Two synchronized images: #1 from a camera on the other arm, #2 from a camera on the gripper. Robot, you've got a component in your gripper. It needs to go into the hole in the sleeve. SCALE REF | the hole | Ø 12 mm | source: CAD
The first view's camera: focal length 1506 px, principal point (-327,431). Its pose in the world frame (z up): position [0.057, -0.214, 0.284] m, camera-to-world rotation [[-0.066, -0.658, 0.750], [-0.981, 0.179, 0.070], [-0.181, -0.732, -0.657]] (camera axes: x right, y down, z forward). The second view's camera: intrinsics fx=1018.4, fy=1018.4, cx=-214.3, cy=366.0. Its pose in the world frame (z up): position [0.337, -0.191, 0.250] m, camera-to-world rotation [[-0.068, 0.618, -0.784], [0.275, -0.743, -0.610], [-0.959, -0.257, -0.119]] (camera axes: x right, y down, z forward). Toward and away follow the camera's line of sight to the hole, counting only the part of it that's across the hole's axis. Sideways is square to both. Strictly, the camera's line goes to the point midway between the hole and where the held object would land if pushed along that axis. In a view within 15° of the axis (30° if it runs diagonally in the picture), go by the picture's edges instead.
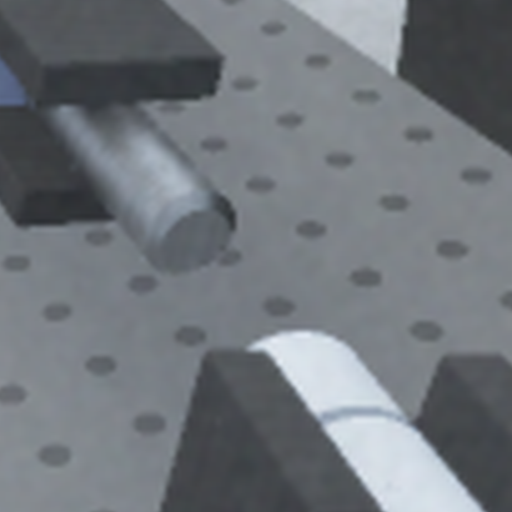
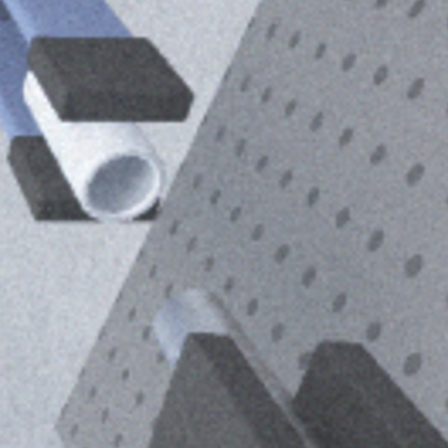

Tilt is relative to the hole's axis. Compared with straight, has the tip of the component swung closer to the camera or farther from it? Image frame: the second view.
farther

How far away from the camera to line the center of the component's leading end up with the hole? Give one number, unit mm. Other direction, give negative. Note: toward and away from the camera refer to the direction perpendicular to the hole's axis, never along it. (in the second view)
-2

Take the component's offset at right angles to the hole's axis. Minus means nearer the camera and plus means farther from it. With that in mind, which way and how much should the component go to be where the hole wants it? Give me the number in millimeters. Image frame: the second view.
-2 mm

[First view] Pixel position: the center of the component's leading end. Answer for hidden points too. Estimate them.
(195,240)

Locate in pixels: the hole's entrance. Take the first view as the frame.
(281,398)

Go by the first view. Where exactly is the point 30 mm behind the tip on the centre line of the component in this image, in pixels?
(99,127)

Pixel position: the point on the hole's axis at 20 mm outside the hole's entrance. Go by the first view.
(212,301)

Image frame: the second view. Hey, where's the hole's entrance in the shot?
(123,186)

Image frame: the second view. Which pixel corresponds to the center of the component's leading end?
(187,316)

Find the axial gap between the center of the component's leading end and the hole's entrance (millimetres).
35 mm

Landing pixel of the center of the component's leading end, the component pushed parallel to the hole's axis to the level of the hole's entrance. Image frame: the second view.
(118,201)

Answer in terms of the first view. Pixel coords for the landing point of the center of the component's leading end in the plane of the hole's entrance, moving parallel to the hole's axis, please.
(311,398)
